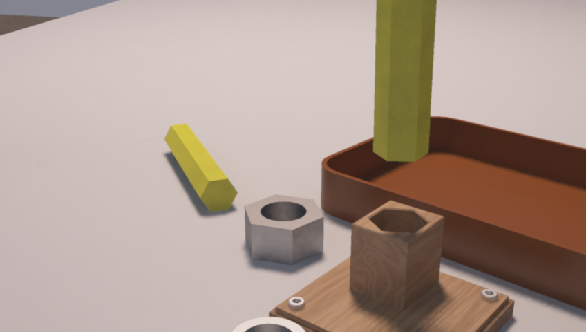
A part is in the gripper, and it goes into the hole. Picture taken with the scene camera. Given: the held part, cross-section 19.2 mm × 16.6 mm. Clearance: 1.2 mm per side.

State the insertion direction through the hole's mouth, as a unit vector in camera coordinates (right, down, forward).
[0.00, 0.93, 0.37]

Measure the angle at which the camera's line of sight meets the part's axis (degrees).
68°

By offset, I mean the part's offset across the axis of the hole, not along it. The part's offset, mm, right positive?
-0.7 mm

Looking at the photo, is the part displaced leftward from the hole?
Yes

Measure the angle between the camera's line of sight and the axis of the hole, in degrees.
64°

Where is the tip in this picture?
(400, 152)

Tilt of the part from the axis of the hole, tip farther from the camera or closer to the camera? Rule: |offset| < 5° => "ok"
ok

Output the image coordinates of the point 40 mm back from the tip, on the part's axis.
(404, 39)

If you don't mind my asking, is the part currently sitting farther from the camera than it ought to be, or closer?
closer

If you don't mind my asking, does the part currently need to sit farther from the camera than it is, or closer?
farther

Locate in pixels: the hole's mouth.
(398, 219)

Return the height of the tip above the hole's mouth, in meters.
0.0272 m

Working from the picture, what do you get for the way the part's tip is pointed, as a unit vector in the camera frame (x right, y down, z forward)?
[0.02, 0.92, 0.40]

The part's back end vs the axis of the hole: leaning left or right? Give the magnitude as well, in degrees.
left, 1°
